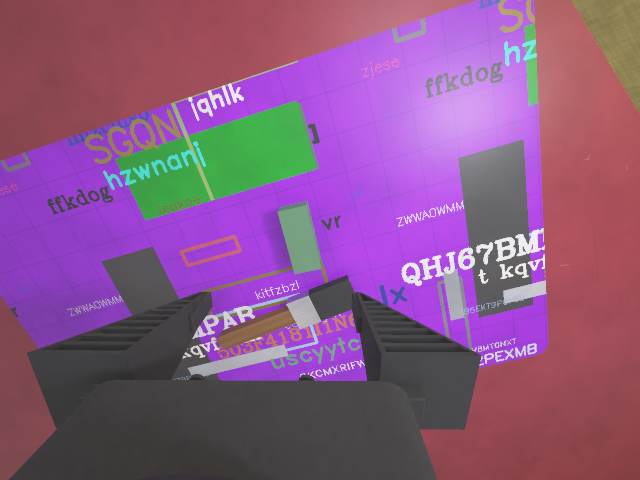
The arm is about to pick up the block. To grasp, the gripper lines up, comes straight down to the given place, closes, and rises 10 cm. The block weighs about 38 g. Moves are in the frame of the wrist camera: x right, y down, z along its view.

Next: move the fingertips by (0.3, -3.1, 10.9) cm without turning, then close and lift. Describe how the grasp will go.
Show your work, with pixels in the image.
Open fingertips: (259, 242) and (341, 242)
Their height above the table: 2.1 cm
Way in: clear.
The fingers overlap it by 0.4 cm from their tips.
Width at the pads: 2.8 cm
Once gripped, the pads press on it about 10° from head-on.
Weight: about 38 g
Center of mass: (301, 237), 0.3 cm horizontally from the middle of where it's gripped
The pads can hold that.
Answer: It's held firmly, and lifts cleanly.

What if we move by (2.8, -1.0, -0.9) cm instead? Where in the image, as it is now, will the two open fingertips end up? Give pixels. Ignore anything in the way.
(258, 284) and (407, 285)

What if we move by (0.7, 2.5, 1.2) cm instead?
(231, 336) and (361, 337)

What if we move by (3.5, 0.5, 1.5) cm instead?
(278, 301) and (405, 301)

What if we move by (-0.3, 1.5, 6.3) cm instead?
(239, 301) and (338, 301)

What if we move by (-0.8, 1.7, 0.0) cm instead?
(198, 330) and (337, 330)

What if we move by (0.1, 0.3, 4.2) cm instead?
(237, 290) and (346, 291)

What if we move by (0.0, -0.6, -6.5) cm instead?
(132, 324) and (375, 325)

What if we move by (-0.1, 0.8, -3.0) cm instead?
(184, 331) and (357, 332)
